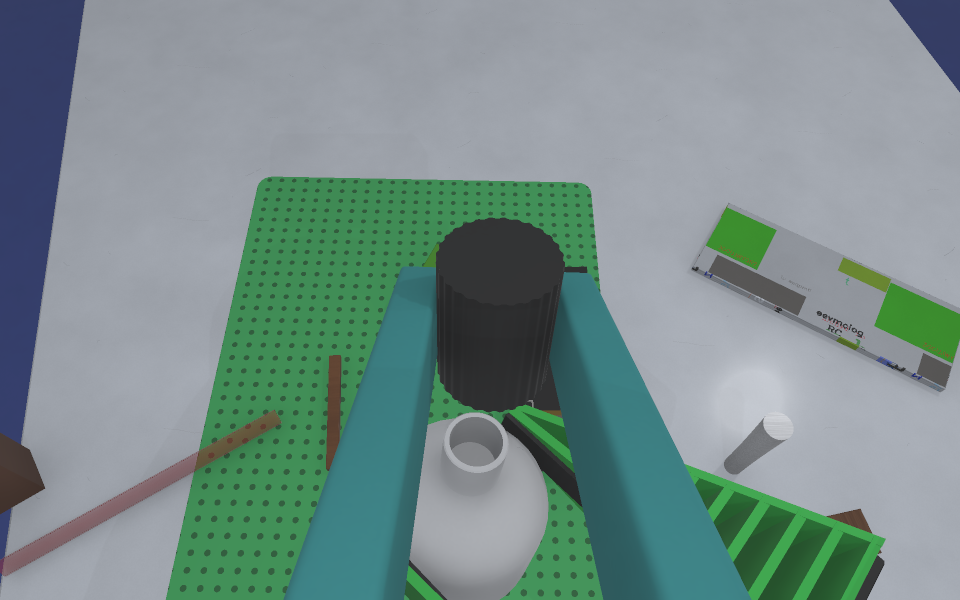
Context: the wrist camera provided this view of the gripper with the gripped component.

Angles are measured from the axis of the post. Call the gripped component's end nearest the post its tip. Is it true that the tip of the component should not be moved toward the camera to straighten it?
Yes

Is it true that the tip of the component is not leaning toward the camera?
No

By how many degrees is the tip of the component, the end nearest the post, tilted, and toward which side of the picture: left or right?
5.1° to the right

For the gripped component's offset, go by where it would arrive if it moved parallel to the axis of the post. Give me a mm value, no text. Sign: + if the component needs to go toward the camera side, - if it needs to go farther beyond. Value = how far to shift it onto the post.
4.1

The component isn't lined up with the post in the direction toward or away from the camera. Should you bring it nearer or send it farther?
Nearer
